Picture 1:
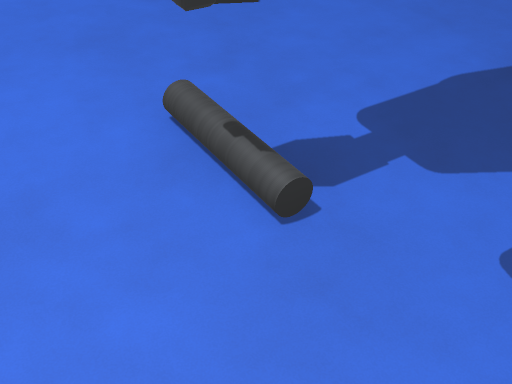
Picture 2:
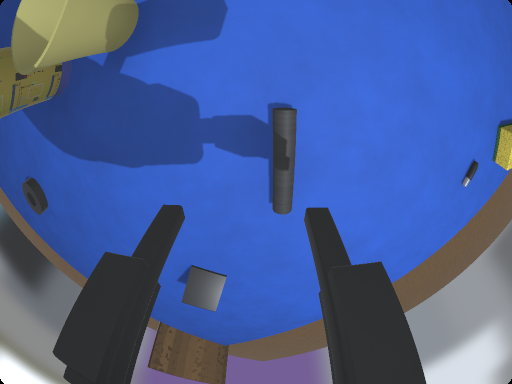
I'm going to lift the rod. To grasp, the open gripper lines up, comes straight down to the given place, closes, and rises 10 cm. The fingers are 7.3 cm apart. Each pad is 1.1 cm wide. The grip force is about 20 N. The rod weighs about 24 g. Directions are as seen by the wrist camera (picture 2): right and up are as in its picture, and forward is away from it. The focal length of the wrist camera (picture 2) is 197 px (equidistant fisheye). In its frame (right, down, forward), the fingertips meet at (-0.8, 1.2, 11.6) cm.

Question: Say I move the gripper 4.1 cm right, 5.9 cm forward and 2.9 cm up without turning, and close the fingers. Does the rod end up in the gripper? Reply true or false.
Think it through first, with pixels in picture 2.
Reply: Open fingertips: (252, 172) and (331, 174)
Their height above the table: 0.6 cm
Way in: clear.
The fingers overlap it by 1.3 cm from their tips.
Width at the pads: 1.9 cm
Once gripped, the pads press on it about 5° from head-on.
Weight: about 24 g
Center of mass: (283, 164), 1.0 cm horizontally from the middle of where it's gripped
The pads can hold that.
Answer: true
